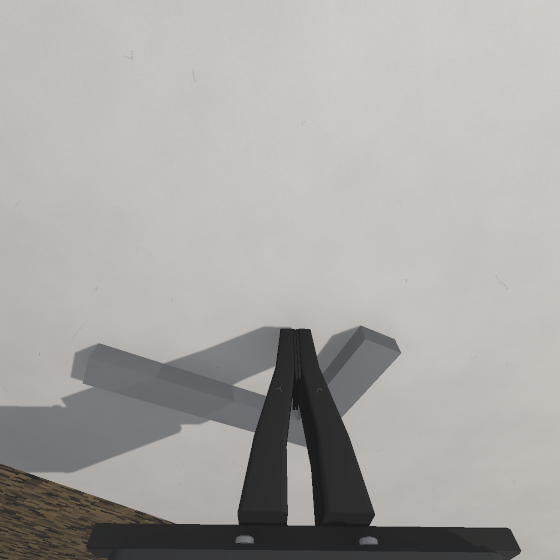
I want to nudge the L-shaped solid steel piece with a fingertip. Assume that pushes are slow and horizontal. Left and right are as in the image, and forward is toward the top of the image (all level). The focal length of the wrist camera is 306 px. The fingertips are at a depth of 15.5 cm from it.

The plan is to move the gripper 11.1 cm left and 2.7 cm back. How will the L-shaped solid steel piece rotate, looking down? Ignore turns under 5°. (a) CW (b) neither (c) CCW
c
